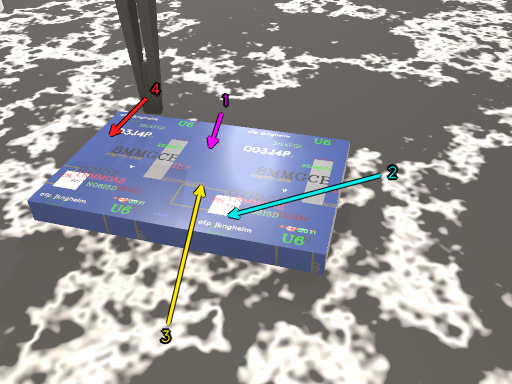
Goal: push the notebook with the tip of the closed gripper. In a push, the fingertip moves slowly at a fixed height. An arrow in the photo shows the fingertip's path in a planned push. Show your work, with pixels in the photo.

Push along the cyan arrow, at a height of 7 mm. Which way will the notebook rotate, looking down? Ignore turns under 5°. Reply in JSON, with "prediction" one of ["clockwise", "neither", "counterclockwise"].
Center of mass: (202, 177)
Path: (379, 175) to (229, 215)
Looking along the push, its line passes 37 mm left of the center of mass.
Pushing on the left turns it clockwise.
Answer: {"prediction": "clockwise"}
